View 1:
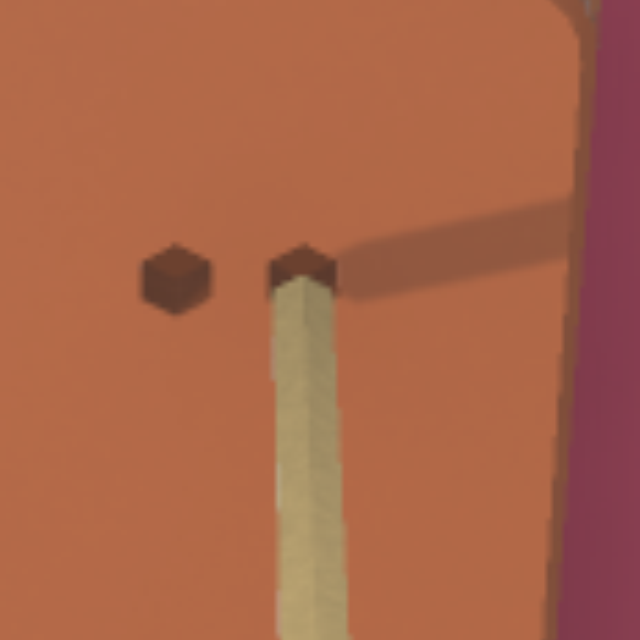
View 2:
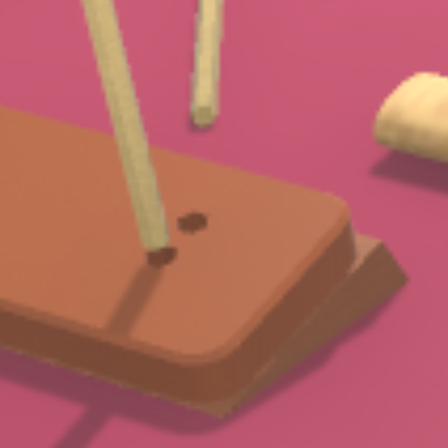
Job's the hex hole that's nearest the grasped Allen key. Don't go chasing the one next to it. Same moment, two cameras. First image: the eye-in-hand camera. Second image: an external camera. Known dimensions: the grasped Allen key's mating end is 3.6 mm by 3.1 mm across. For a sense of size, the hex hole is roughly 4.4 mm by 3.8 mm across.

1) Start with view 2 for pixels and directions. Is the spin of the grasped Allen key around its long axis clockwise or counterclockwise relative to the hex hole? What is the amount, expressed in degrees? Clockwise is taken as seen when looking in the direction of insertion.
0°
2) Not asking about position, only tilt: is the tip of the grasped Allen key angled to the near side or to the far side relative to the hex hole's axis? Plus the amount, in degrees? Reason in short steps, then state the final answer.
Tip at [156, 242]
30 mm back along its center line: [106, 39]
If it were straight, that would be at [106, 39]
The difference has a component of 0.1 px to the near side
At about 4.88 px/mm, that's 0.1 / 4.88 = 0.0 mm
Its back end leans asin(0.0 / 30) = 0° that way
Answer: 0°
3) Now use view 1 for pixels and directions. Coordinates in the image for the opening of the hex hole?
[303, 280]
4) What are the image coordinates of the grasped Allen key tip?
[302, 303]
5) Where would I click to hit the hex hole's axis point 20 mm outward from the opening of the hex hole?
[310, 476]
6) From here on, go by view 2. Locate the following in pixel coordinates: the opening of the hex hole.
[161, 256]
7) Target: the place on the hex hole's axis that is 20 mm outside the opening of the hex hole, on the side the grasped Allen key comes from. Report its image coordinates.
[128, 123]
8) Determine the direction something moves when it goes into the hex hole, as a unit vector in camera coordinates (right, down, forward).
[0.21, 0.76, 0.61]
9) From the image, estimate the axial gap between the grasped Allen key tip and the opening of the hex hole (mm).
2.0
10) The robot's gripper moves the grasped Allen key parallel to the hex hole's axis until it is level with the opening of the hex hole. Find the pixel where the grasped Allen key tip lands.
[159, 255]
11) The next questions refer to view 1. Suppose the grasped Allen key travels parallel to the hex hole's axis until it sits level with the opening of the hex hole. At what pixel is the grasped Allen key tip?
[301, 284]
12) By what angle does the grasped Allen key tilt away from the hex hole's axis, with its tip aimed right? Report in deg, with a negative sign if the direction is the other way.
0
